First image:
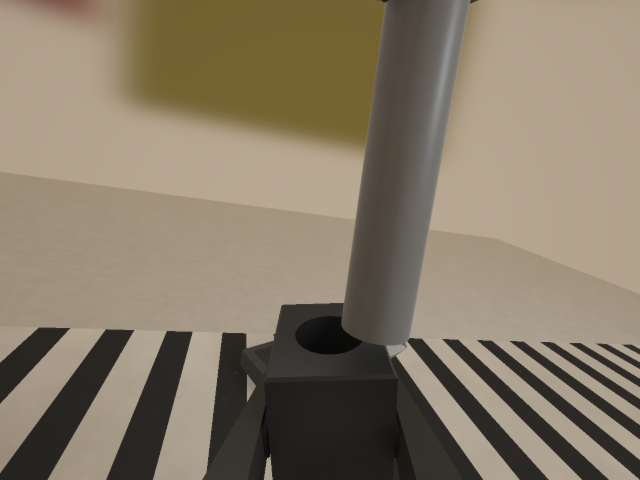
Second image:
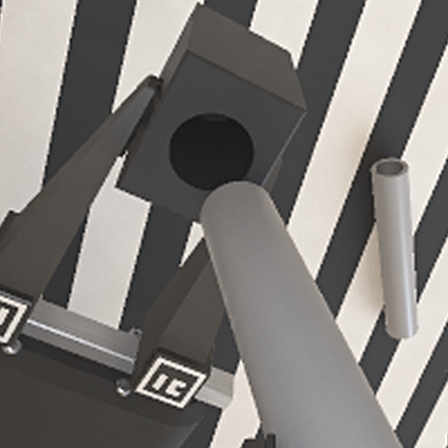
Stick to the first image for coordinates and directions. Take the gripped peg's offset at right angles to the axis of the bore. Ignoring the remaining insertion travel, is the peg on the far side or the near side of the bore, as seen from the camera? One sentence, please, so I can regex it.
It is on the near side.
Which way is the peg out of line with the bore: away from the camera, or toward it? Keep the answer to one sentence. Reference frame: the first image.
It is out of line toward the camera.
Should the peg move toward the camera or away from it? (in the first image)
away
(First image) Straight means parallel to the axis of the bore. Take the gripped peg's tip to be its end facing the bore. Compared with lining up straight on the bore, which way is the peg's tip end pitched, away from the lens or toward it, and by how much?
Toward the lens, 6°
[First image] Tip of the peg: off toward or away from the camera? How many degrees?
Toward, 6°
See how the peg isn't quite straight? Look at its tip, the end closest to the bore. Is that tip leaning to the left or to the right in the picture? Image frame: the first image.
Left
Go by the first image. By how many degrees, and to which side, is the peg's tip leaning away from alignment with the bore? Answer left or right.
8 degrees, left
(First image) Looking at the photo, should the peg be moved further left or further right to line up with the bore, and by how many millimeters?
Further left, 12 mm
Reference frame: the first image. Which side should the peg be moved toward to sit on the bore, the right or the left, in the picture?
left
